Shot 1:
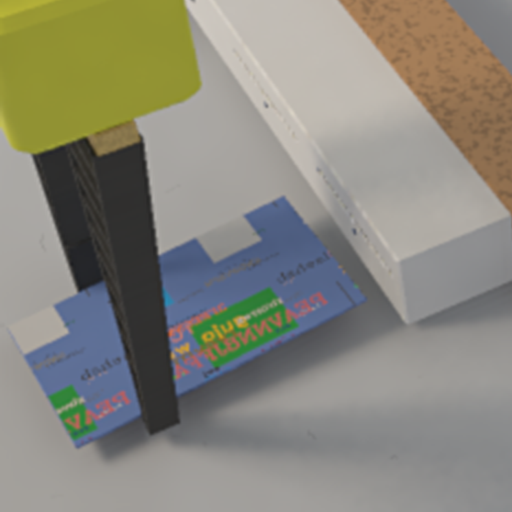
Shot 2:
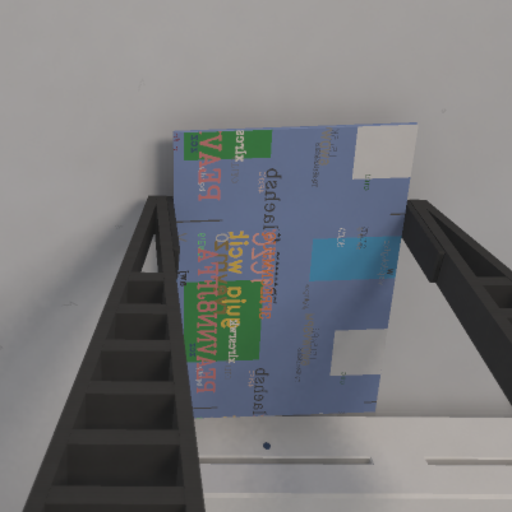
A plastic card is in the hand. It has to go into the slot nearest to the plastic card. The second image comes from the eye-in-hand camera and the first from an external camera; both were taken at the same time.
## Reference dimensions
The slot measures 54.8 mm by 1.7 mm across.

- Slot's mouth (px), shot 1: x=353, y=220
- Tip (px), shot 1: x=324, y=246
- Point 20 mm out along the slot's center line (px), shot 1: x=289, y=246
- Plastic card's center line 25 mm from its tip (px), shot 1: x=245, y=285
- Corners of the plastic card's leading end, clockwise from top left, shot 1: x=286, y=197, x=364, y=295, x=365, y=297, x=286, y=200
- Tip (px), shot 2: x=274, y=414
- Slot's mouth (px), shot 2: x=269, y=459
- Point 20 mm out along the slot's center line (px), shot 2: x=279, y=407
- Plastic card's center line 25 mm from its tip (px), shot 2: x=279, y=342
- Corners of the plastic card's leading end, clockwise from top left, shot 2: x=179, y=416, x=368, y=409, x=369, y=412, x=180, y=419
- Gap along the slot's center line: 9.3 mm
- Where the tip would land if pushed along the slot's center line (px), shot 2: x=270, y=438
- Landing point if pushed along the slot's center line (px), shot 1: x=354, y=234

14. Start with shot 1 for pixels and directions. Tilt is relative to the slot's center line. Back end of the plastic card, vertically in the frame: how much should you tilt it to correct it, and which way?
4°, up

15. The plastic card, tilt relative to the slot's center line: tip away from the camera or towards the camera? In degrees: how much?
1° away

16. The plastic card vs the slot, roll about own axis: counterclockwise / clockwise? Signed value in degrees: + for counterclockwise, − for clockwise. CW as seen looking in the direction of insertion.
0

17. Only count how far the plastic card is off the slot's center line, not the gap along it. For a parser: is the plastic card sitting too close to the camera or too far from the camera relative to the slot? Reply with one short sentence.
It is too far from the camera.
